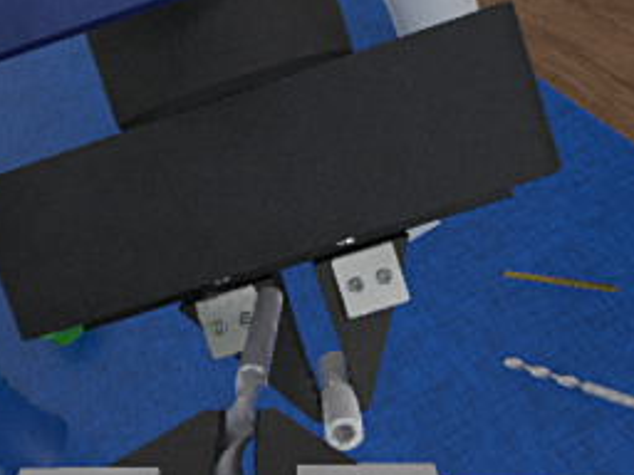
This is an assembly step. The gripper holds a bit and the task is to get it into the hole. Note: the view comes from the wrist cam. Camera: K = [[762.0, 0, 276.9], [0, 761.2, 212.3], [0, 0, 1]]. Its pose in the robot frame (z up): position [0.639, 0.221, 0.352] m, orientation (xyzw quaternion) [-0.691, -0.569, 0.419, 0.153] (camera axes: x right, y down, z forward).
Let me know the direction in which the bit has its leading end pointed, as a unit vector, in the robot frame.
[-0.93, -0.06, -0.36]

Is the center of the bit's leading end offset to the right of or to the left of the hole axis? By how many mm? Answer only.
15.1 mm left

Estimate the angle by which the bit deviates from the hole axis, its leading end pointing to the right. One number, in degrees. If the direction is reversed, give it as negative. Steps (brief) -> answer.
Leading end at (269, 297)
50 mm back along its center line: (238, 437)
If it were straight, that would be at (268, 426)
The difference has a component of 30.9 px to the left
At about 6.26 px/mm, that's 30.9 / 6.26 = 4.9 mm
Its rear end leans asin(4.9 / 50) = 6° that way, so its leading end points to the right
So: 6

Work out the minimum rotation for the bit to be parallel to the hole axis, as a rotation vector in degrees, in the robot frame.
[-2, 0, 6]

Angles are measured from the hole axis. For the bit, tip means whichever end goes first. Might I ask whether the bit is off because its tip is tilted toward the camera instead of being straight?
Yes

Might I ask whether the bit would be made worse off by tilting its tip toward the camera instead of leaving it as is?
Yes

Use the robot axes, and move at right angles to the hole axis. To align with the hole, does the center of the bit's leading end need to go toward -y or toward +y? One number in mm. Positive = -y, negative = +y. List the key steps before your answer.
Move to the right ≈ 15.1 mm, along [-0.04, 0.94, -0.33]
Move further from the camera ≈ 53.6 mm, along [0.39, -0.29, -0.87]
y: 15.1 × 0.94 + 53.6 × -0.29 = -1.3 mm
So: 1.3

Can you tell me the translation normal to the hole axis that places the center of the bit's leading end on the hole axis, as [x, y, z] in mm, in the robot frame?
[20.5, -1.1, -51.7]

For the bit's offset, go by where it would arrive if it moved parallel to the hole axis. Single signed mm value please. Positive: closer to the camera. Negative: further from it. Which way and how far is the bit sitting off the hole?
53.6

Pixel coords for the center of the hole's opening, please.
(344, 434)

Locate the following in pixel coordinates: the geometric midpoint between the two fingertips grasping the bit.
(241, 427)

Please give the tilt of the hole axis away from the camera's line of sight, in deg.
34

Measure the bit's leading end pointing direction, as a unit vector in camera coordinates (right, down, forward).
[0.09, -0.35, 0.93]

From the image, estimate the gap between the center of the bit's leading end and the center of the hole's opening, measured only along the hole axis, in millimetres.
24.4

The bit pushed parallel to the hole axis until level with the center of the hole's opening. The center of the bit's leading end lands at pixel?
(270, 257)

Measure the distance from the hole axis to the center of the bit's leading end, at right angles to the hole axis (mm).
55.6
